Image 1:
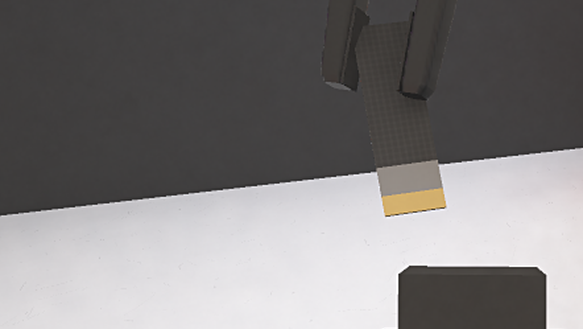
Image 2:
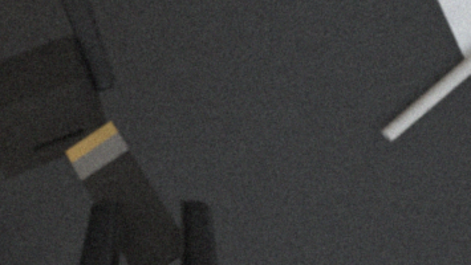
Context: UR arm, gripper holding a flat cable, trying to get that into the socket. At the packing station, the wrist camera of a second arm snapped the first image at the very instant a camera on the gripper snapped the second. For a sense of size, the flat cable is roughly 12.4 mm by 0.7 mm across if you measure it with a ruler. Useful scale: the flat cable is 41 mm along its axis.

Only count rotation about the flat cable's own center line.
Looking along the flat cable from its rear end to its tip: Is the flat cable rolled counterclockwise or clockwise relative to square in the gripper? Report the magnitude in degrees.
counterclockwise, 23°

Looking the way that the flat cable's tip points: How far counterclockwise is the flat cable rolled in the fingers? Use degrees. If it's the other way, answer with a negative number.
23

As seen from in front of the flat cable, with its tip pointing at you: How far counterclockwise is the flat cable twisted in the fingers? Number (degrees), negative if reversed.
-23

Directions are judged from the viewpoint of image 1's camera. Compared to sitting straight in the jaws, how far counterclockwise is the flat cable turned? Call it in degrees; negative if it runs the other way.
-23
